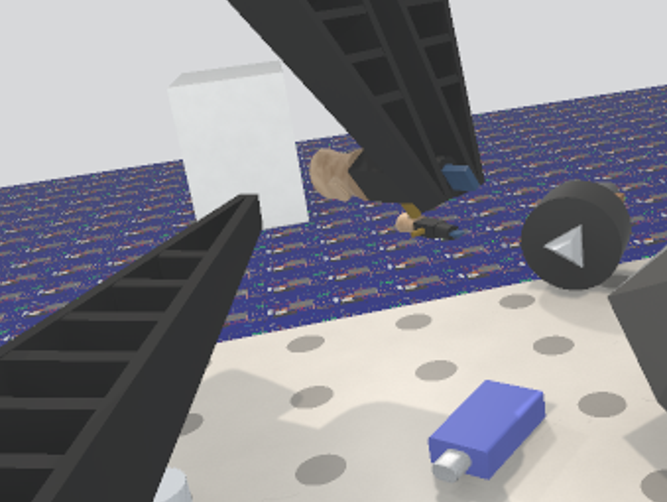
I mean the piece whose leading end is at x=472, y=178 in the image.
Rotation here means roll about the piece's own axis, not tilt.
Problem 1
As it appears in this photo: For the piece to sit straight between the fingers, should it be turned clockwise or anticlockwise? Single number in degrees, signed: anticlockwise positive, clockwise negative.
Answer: -30
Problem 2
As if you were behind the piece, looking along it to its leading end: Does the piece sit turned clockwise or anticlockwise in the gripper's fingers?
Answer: Clockwise
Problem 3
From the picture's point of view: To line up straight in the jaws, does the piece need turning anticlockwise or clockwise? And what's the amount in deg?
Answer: Clockwise, 30°
